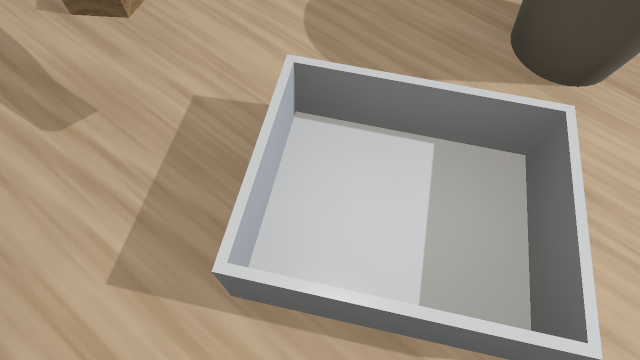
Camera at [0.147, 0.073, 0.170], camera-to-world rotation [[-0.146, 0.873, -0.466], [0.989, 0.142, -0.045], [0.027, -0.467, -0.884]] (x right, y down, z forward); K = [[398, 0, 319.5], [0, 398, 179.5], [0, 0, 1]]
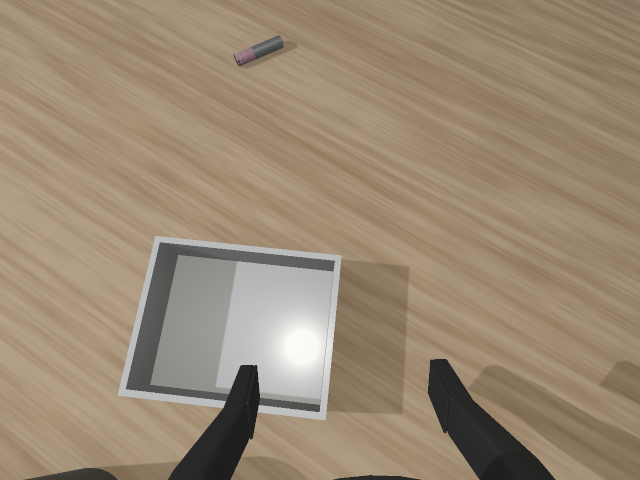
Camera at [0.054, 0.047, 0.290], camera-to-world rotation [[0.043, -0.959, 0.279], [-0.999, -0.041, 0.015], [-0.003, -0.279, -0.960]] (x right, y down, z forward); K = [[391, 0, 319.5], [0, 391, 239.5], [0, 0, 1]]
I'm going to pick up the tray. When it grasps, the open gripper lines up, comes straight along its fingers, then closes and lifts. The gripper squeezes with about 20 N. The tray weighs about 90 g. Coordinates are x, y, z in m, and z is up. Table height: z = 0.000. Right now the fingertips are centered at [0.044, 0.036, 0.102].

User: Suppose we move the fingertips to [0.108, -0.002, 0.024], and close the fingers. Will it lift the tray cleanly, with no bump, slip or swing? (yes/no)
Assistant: no
